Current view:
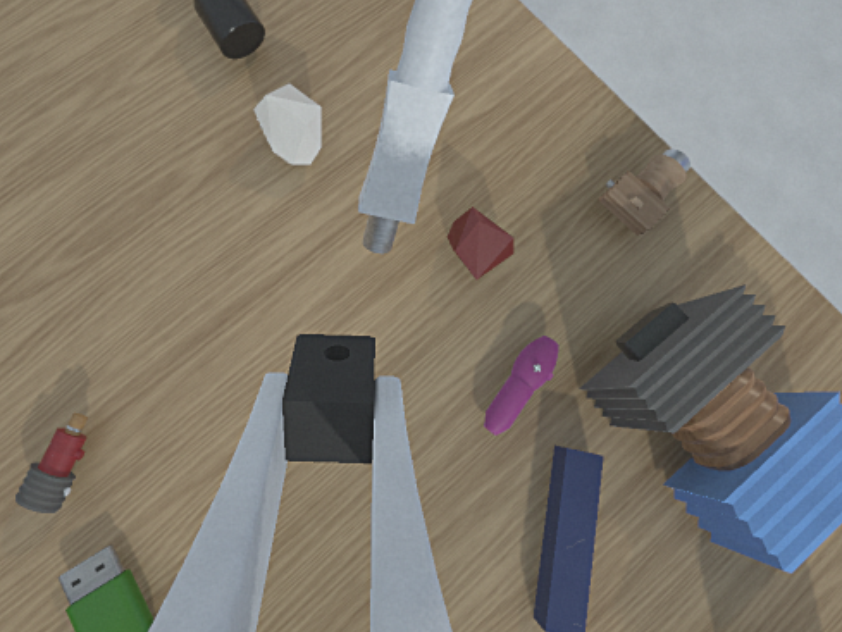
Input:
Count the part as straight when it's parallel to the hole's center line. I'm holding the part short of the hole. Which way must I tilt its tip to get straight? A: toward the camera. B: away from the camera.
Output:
A

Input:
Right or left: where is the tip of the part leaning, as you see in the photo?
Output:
left

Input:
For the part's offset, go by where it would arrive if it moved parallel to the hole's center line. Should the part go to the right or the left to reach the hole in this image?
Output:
The left

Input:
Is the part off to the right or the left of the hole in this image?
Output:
The right

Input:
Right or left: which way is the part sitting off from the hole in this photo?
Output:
right

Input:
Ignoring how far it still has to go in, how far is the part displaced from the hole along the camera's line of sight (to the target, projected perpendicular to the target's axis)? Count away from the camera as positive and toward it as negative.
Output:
-15 mm
